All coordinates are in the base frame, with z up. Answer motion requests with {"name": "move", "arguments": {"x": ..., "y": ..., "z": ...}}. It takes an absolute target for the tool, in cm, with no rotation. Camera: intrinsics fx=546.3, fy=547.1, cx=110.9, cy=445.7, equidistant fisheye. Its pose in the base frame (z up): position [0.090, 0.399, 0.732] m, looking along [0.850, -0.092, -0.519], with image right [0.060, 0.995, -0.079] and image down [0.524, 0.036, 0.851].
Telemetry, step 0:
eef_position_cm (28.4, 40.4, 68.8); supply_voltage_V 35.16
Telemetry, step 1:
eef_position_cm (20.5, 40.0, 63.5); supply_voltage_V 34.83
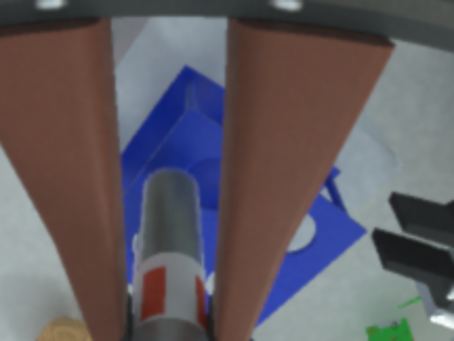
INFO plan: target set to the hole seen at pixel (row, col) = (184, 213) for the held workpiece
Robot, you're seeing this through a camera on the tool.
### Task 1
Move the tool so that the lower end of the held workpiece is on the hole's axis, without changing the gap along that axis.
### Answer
{"name": "move", "arguments": {"x": 20.7, "y": 41.6, "z": 63.5}}
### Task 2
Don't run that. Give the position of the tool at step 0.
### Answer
(28.4, 40.4, 68.8)
